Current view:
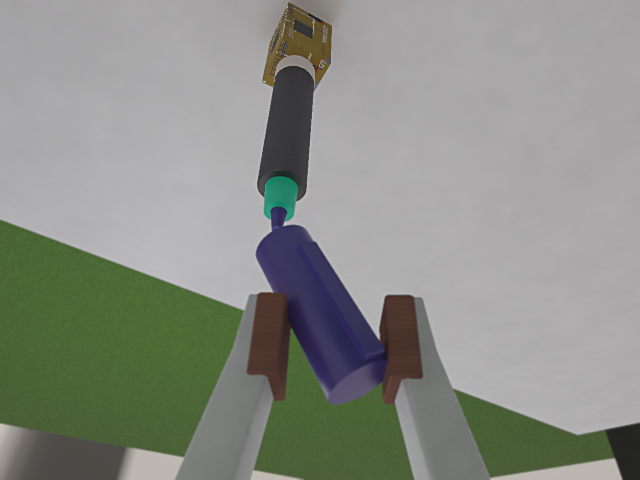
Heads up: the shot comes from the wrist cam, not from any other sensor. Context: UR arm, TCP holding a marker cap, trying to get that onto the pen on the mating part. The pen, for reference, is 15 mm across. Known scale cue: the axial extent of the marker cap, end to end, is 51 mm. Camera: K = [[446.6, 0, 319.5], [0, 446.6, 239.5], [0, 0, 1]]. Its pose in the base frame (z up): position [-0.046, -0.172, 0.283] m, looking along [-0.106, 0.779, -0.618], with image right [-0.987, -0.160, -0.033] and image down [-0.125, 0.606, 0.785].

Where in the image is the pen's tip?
(276, 229)
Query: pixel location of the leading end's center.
(282, 246)
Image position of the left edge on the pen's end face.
(271, 228)
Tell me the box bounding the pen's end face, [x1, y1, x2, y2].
[271, 226, 282, 232]
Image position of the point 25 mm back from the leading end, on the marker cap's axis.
(316, 304)
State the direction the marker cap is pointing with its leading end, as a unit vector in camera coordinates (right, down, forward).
[-0.44, -0.67, 0.60]
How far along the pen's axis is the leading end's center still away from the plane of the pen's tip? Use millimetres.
31.7 mm
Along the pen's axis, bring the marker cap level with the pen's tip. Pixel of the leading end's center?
(290, 177)
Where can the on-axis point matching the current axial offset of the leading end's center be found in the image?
(268, 294)
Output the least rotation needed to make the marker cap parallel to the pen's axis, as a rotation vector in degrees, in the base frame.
[-7, 27, 0]
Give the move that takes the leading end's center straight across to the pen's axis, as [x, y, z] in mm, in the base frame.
[2.3, 31.0, 0.0]
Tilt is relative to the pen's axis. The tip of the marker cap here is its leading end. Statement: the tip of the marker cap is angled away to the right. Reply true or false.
false
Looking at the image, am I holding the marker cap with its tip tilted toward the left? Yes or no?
Yes
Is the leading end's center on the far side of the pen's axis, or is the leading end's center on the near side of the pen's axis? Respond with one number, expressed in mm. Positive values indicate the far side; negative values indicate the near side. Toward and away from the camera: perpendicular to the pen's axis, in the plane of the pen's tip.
-30.9
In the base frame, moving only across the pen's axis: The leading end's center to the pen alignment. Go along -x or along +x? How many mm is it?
2.3 mm +x
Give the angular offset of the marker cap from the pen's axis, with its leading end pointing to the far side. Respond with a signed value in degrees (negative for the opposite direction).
8
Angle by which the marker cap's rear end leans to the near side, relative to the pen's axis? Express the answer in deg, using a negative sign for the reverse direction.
8
